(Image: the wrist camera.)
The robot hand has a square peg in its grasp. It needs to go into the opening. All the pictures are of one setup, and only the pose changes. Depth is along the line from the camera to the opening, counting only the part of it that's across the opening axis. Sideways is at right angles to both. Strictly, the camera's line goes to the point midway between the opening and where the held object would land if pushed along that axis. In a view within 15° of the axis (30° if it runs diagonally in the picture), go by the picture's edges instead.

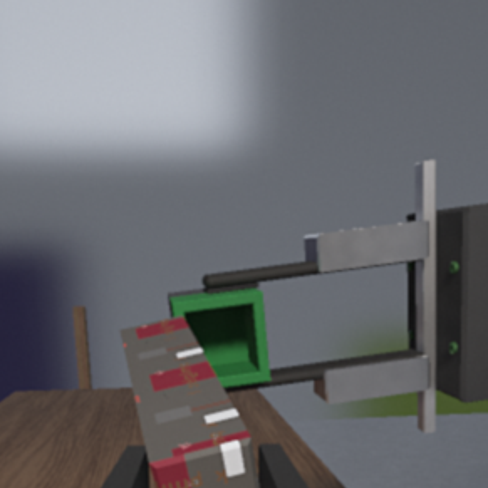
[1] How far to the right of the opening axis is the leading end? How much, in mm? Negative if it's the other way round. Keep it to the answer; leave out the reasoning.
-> -27

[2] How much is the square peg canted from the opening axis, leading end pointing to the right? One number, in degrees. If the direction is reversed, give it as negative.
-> -5

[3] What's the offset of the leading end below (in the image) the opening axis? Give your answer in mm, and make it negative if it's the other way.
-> 2

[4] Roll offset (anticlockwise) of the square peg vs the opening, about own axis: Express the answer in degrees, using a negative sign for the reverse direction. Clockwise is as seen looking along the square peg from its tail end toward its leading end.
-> 5
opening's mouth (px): [222, 343]
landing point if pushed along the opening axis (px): [157, 348]

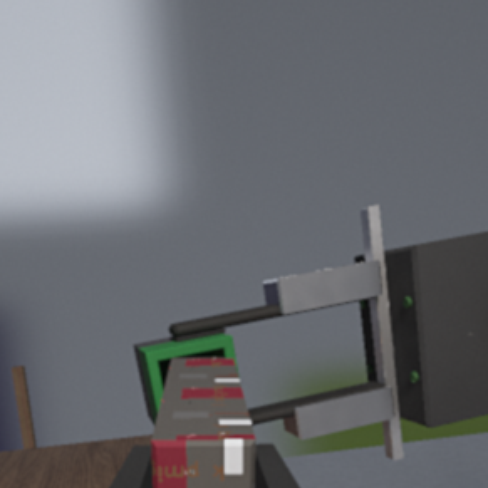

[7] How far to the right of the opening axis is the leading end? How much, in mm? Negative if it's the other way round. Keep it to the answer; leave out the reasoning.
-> 1

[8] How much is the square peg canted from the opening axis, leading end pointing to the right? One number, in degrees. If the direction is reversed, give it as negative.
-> 11

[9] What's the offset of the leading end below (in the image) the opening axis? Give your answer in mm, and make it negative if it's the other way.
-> -1

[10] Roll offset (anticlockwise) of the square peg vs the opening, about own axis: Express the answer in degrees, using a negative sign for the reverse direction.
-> -9
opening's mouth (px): [197, 388]
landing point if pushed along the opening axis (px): [200, 385]

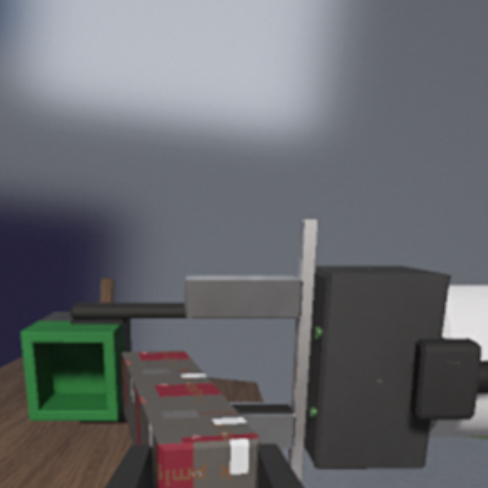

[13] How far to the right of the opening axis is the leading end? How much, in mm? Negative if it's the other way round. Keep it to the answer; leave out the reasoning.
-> 29

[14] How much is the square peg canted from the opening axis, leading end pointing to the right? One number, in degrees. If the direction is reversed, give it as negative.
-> -10

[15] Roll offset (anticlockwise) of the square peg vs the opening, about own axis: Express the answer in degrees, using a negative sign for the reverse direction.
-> 0
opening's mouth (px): [70, 377]
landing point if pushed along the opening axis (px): [154, 379]
